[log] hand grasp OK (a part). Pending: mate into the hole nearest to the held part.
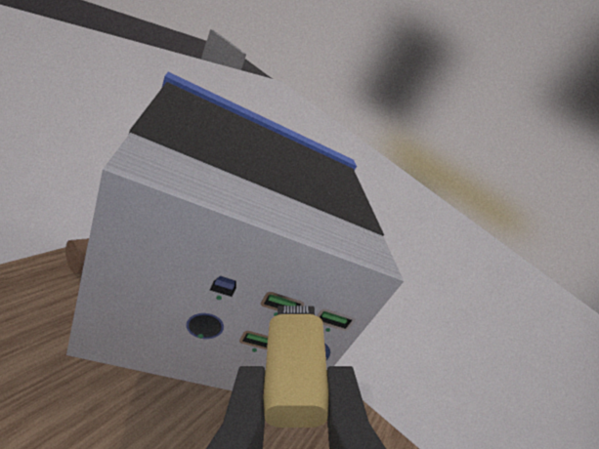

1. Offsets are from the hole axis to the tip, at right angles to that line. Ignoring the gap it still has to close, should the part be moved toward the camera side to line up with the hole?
No

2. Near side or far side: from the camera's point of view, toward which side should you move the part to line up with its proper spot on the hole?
Far side

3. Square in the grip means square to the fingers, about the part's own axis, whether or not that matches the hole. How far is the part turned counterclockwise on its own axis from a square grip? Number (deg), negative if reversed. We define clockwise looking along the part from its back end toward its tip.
0

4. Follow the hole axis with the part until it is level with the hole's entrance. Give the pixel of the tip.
(294, 301)

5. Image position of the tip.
(296, 311)

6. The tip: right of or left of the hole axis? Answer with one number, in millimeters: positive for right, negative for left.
4.5

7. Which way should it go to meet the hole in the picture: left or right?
Left

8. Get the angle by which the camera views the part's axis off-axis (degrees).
41

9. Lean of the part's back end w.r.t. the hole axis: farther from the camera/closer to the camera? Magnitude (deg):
3° closer

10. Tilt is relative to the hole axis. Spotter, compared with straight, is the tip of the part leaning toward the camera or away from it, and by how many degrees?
Away from the camera, 3°

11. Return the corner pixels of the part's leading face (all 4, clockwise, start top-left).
(277, 305), (314, 305), (314, 316), (278, 316)

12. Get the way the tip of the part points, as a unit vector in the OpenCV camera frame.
[0.00, -0.60, 0.80]

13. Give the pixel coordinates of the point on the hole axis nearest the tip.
(283, 313)

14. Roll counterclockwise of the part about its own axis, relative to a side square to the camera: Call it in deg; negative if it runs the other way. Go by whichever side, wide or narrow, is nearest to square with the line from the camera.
0

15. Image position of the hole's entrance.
(282, 303)

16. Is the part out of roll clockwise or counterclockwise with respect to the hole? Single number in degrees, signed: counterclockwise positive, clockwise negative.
26

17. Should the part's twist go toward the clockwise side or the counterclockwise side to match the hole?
clockwise

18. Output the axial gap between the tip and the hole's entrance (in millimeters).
5.2
